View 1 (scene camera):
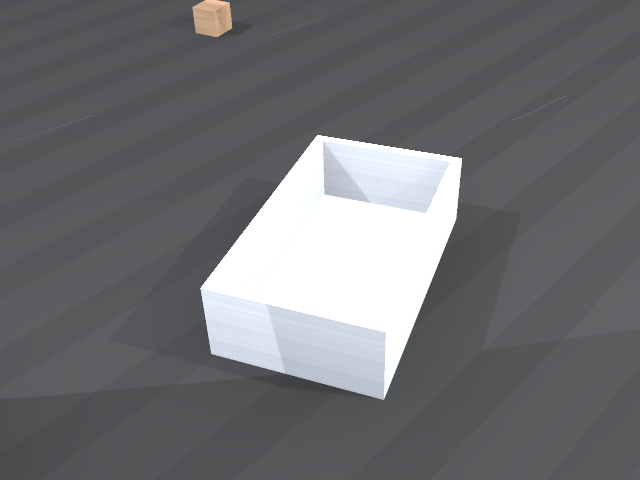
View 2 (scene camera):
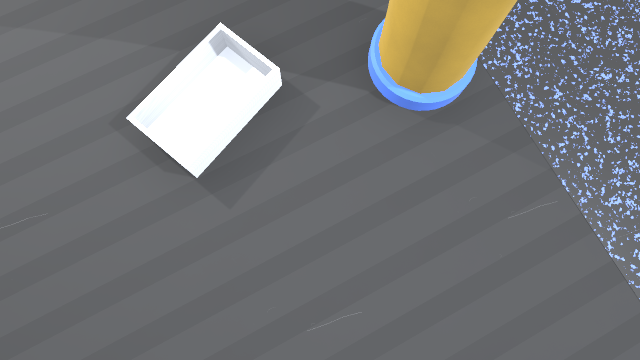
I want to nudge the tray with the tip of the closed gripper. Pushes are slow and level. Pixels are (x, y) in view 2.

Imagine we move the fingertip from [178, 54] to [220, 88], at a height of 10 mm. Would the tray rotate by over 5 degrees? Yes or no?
Yes
